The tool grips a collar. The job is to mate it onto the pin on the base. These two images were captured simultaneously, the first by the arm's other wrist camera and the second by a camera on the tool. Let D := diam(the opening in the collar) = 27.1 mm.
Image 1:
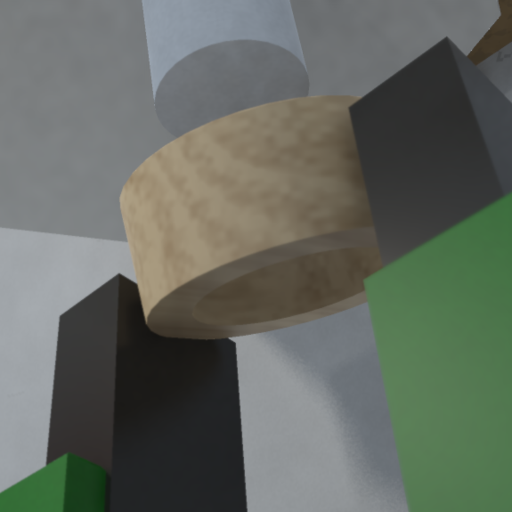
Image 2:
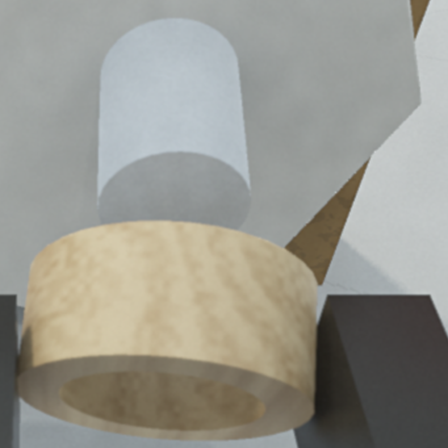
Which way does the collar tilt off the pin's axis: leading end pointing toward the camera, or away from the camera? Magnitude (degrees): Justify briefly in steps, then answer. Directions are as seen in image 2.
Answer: Leading end at [169, 287]
10 mm back along its center line: [164, 355]
If it were straight, that would be at [171, 347]
The difference has a component of 9.6 px away from the camera
At about 4.11 px/mm, that's 9.6 / 4.11 = 2.3 mm
Its rear end leans asin(2.3 / 10) = 13° that way, so its leading end points toward the camera
Final answer: Toward, 13°
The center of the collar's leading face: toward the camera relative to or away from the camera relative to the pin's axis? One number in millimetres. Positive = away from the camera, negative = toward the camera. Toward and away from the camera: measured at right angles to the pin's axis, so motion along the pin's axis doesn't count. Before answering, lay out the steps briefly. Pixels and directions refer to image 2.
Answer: Image 2: leading end at [169, 287], pin at [173, 207]
Image 1: leading end at [262, 172], pin at [231, 97]
Let g be the gap along the axis, d the offset away from image 2's camera, and s the offset to the right in image 2
s ≈ -0.9 mm
In image 2 it looks 10.8 mm out along the axis: 0.74 g + 0.67 d = 10.8
In image 1 it looks 2.1 mm across the axis (right is positive): 0.69 d + 0.72 s = 2.1
Solving: g = 11.0 mm, d = 4.0 mm
Final answer: 4.0
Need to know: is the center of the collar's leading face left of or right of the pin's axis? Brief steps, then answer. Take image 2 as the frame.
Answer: Leading end at [169, 287], pin at [173, 207]
Gap along the axis ≈ 10.9 mm
Pushed straight on, it lands at [168, 226]
Its miss has a component of 6.1 px left
Scale that way ≈ 7.1 px/mm
Offset = 6.1 / 7.1 = 0.9 mm
Final answer: Left
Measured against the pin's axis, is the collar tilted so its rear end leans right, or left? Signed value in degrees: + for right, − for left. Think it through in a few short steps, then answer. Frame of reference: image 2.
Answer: Leading end at [169, 287]
10 mm back along its center line: [164, 355]
If it were straight, that would be at [171, 347]
The difference has a component of 8.0 px left
At about 7.57 px/mm, that's 8.0 / 7.57 = 1.1 mm
Its rear end leans asin(1.1 / 10) = 6° that way, so its leading end points right
Final answer: -6
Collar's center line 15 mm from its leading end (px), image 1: [291, 276]
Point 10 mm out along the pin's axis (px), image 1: [242, 154]
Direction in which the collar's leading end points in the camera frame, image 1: [-0.22, -0.92, 0.32]
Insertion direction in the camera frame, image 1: [-0.09, -0.84, 0.54]
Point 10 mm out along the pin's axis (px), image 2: [175, 263]
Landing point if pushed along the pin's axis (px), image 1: [250, 111]
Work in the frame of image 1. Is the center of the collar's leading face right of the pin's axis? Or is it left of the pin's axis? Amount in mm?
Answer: Right, 2.1 mm
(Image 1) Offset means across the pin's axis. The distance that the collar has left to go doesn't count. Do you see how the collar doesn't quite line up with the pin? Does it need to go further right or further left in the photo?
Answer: It needs to go further left.
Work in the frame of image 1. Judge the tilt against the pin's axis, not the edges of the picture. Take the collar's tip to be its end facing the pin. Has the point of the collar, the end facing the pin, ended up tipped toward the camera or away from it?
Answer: Toward the camera
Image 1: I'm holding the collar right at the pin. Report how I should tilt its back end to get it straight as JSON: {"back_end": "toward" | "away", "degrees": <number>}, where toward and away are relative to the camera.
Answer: {"back_end": "toward", "degrees": 14}
